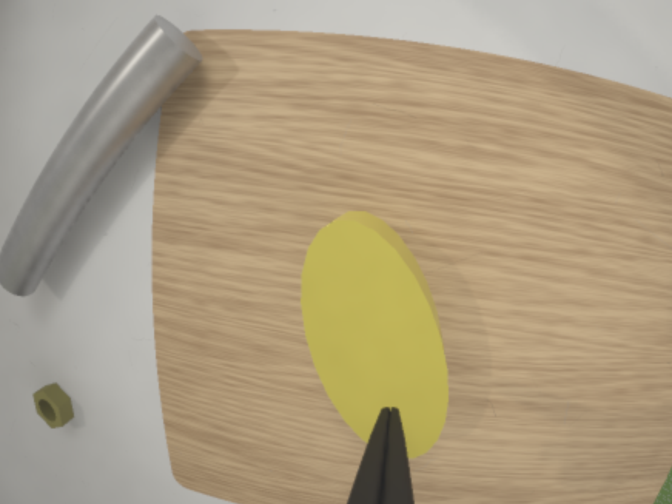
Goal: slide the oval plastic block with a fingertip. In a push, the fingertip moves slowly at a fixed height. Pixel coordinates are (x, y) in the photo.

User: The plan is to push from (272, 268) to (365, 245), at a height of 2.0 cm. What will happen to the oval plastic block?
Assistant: It slides, and turns clockwise by about 25° (seen from above).
